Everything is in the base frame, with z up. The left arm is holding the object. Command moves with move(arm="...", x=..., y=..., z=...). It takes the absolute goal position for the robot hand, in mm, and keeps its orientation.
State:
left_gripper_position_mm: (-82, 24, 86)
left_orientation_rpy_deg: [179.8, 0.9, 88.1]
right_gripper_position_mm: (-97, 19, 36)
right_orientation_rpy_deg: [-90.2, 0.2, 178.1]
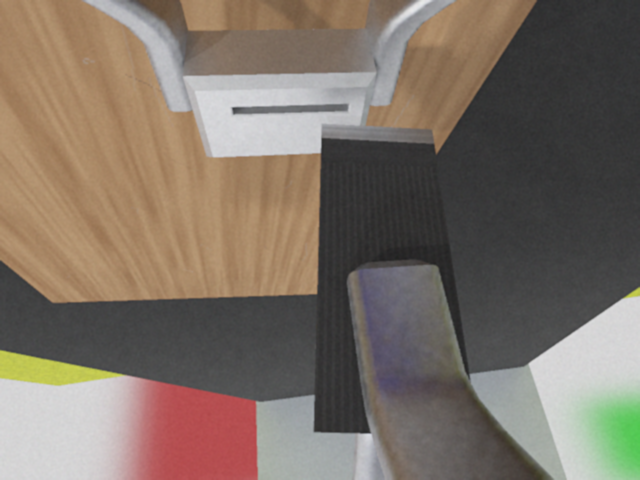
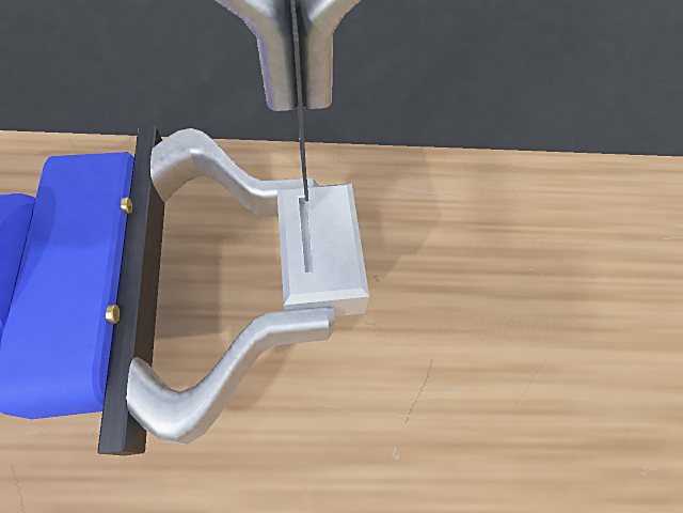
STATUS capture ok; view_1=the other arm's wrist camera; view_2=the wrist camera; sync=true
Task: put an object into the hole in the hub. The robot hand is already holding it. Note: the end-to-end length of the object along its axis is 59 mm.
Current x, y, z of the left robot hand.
(-82, 24, 86)
